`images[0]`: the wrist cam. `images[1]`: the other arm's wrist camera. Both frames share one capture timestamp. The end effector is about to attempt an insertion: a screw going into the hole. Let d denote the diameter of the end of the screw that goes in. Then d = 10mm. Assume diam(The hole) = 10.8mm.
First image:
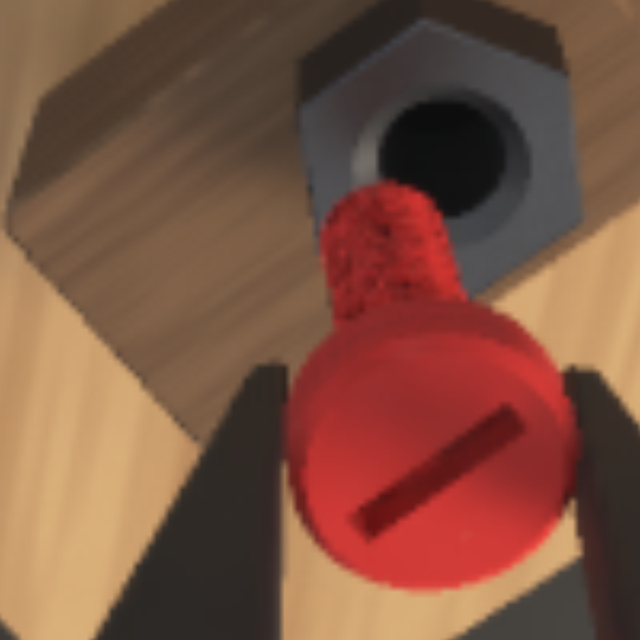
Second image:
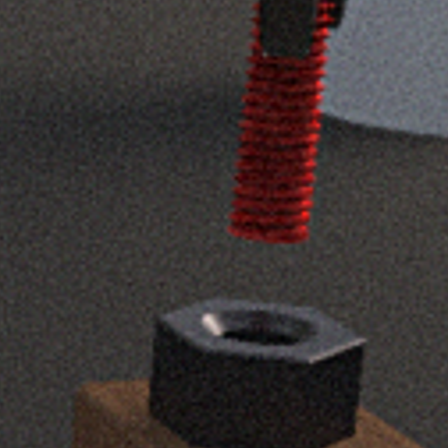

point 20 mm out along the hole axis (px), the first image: (453, 267)
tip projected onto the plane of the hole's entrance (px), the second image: (257, 339)
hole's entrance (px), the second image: (260, 327)
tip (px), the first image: (382, 239)
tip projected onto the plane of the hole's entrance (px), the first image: (379, 175)
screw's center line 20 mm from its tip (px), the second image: (285, 72)
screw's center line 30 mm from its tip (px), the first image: (424, 418)
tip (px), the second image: (267, 235)
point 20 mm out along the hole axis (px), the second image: (275, 171)
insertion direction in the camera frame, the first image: [-0.02, -0.43, 0.90]
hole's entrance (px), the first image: (442, 168)
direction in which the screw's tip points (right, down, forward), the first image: [-0.09, -0.43, 0.90]

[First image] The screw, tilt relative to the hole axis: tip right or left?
left
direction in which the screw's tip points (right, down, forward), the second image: [-0.10, 0.98, 0.18]
